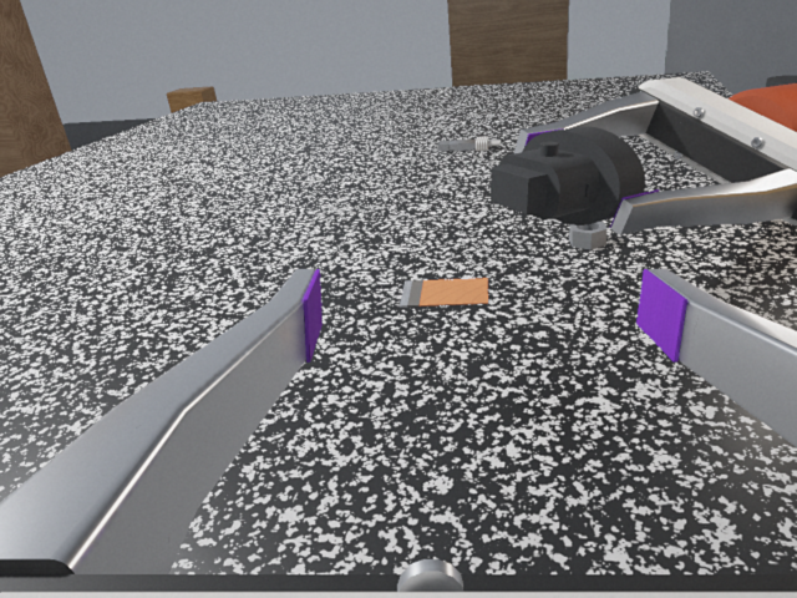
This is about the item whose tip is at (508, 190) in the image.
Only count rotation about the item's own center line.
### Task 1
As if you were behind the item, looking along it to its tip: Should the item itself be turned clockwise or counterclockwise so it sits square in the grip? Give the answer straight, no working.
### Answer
counterclockwise
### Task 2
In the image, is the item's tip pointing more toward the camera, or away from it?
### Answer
toward
